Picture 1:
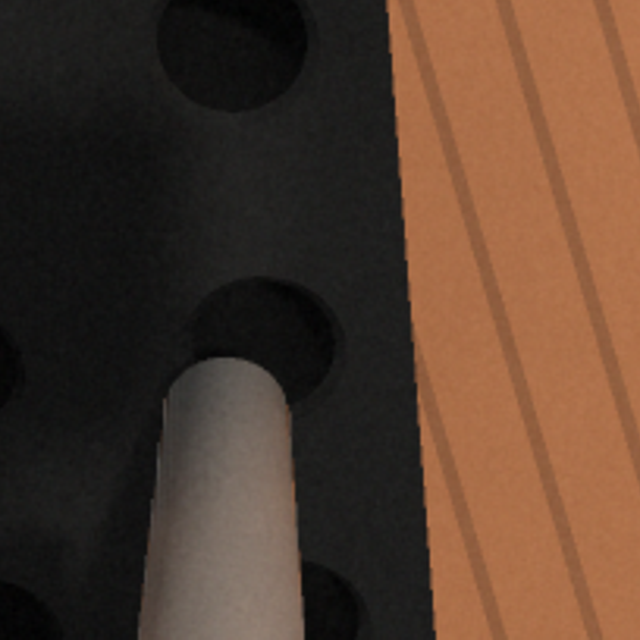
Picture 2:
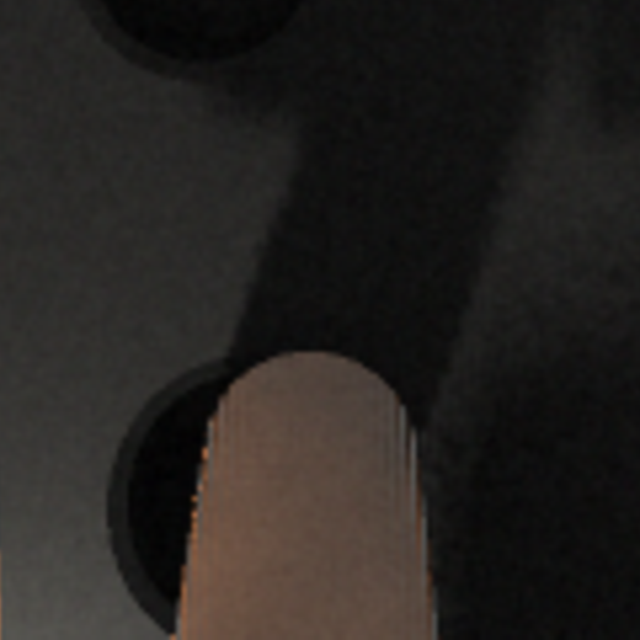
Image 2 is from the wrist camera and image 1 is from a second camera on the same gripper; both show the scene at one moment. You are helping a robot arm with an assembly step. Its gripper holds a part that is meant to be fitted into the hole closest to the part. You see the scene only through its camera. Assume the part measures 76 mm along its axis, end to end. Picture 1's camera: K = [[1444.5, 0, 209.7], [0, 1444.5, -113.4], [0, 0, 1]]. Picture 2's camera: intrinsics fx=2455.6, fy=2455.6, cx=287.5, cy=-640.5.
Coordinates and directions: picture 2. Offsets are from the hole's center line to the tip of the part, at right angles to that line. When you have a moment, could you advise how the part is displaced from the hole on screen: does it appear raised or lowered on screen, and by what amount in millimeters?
Raised, 3.5 mm
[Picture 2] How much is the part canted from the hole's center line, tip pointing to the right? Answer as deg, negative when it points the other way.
1.1
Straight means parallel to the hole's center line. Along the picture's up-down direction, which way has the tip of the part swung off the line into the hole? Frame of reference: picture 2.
Upward
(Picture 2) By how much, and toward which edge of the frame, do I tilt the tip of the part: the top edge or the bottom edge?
6.4° toward the bottom edge
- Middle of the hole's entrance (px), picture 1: (263, 352)
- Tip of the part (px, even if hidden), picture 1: (226, 412)
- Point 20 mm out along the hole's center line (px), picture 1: (262, 485)
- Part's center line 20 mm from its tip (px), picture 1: (223, 535)
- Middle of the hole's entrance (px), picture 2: (248, 506)
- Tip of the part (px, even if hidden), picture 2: (310, 458)
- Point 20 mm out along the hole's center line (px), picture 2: (243, 601)
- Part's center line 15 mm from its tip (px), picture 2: (308, 558)
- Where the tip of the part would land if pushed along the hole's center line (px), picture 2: (309, 440)
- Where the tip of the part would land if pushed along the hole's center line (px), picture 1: (227, 383)
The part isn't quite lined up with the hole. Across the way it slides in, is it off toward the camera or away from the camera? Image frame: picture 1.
away
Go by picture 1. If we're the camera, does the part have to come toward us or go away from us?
toward us
